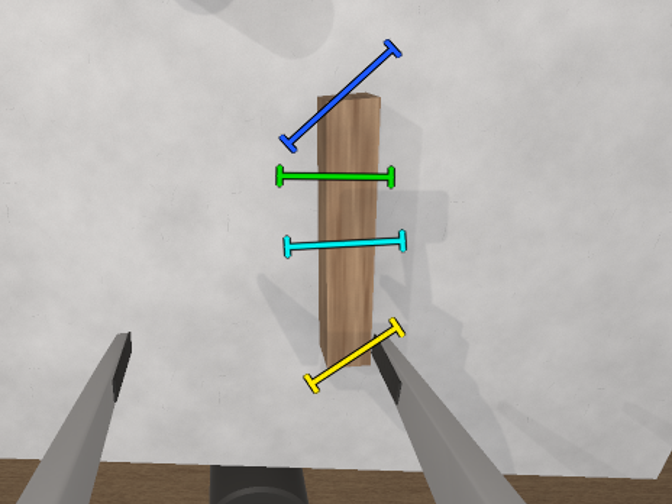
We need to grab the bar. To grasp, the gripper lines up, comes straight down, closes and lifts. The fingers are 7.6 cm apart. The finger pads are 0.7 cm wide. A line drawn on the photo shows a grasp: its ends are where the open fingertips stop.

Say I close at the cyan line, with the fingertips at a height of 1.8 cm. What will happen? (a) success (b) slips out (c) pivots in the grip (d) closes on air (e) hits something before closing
a
